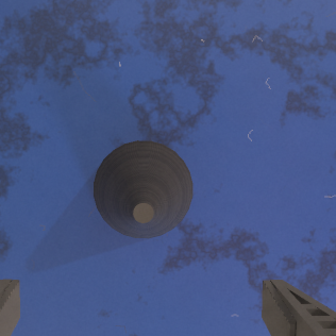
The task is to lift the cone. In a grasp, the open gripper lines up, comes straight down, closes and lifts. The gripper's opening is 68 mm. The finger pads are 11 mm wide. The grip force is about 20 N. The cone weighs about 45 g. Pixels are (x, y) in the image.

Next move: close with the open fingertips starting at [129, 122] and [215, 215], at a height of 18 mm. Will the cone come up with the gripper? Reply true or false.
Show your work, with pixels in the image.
Way in: clear.
The fingers overlap it by 7 mm from their tips.
They only catch its edge, so the first finger pushes it aside.
Answer: false
